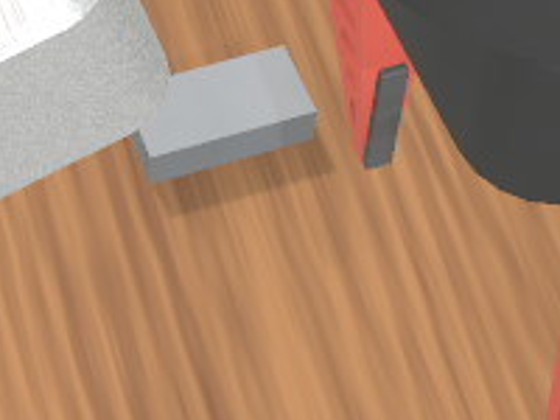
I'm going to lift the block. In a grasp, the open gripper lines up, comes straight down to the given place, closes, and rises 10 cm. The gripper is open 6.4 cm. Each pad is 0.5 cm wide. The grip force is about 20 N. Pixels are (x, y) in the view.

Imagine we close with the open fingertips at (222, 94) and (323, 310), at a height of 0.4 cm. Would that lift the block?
No
